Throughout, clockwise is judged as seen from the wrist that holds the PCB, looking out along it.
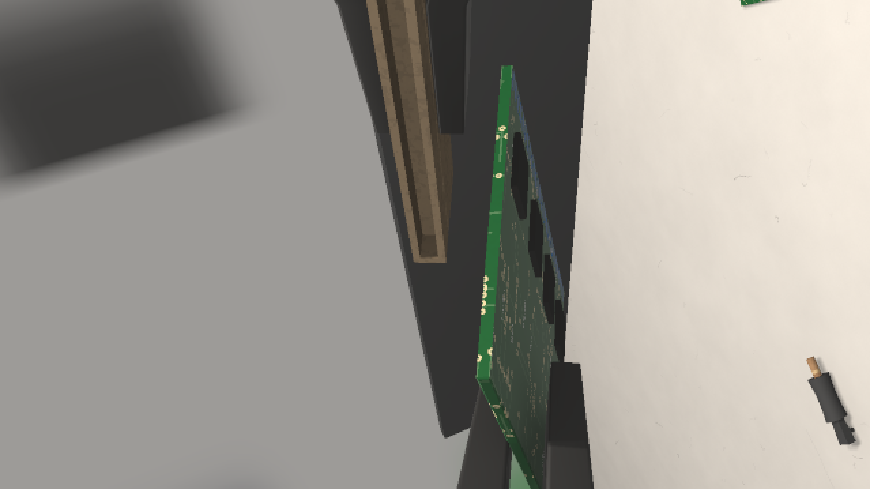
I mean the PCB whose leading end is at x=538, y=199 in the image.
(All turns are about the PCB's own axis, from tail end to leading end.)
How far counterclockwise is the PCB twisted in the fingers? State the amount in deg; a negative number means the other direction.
+11
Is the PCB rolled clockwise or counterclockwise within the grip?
counterclockwise
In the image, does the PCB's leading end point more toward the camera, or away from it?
away
